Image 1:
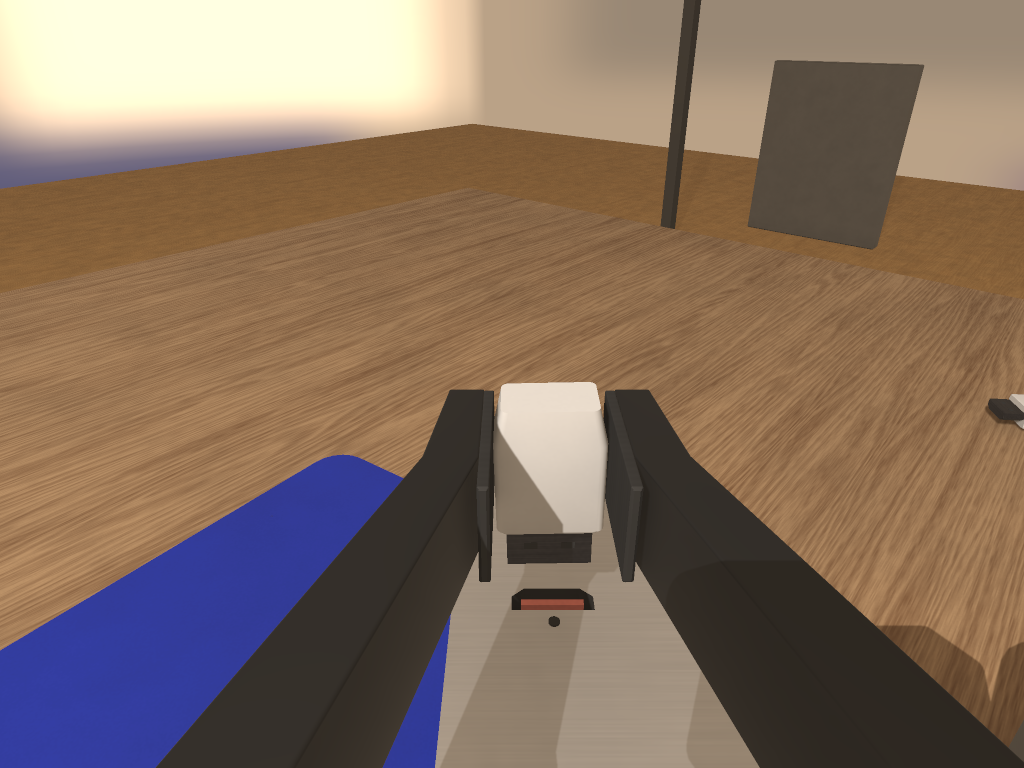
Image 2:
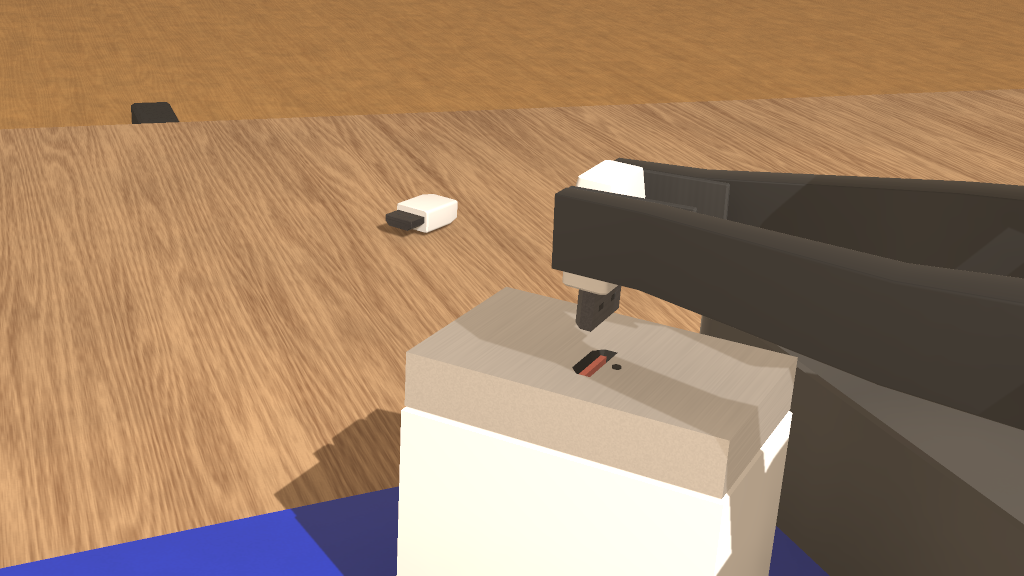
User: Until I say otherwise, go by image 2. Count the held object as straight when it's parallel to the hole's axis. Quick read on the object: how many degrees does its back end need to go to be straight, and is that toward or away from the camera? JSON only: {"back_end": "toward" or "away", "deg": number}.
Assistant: {"back_end": "away", "deg": 1.9}
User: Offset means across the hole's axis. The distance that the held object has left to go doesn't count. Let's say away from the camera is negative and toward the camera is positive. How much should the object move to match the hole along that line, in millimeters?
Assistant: -0.9 mm
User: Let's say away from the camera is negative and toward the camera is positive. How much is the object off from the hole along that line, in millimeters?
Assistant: +0.9 mm
